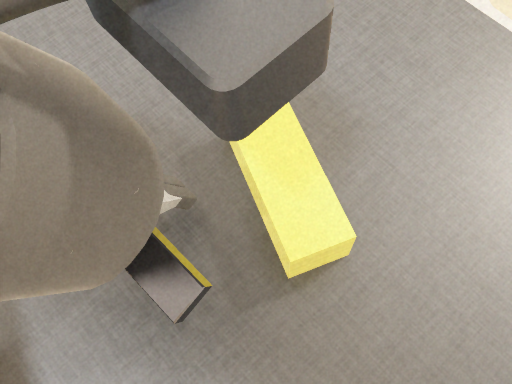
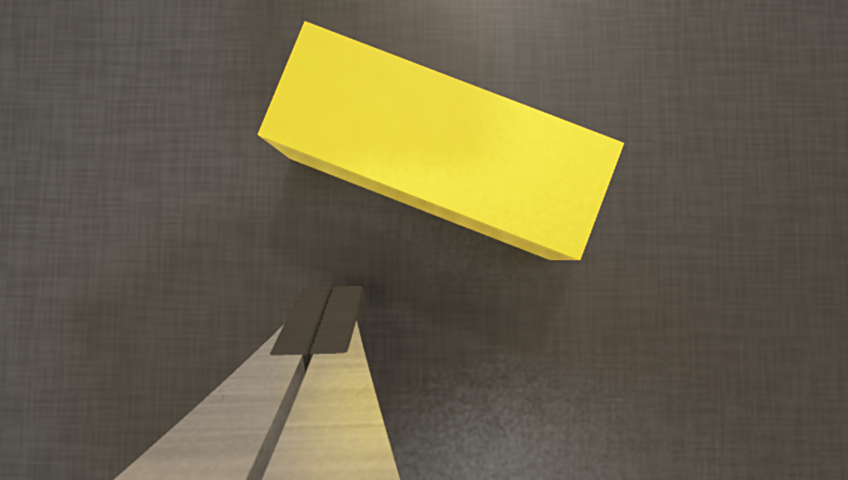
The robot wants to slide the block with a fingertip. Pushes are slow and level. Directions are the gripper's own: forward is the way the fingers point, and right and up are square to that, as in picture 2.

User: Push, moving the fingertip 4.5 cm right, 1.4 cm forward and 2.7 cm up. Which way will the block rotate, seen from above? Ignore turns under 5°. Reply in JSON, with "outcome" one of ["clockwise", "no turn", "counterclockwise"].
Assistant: {"outcome": "counterclockwise"}

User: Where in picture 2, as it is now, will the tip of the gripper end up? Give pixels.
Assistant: (500, 178)

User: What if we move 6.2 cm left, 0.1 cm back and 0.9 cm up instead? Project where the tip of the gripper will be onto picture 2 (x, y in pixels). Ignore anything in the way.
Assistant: (81, 278)

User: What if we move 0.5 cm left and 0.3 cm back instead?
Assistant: (311, 304)

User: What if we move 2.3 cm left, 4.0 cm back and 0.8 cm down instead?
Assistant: (173, 455)

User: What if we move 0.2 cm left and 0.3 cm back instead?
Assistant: (324, 303)

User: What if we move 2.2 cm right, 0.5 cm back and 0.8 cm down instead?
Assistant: (418, 332)
